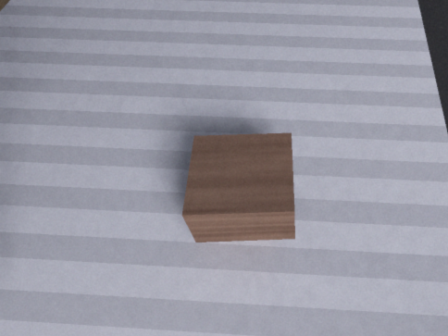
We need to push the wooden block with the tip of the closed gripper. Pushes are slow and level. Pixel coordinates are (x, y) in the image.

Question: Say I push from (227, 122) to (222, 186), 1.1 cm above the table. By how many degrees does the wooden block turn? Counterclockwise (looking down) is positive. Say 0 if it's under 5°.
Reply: 40
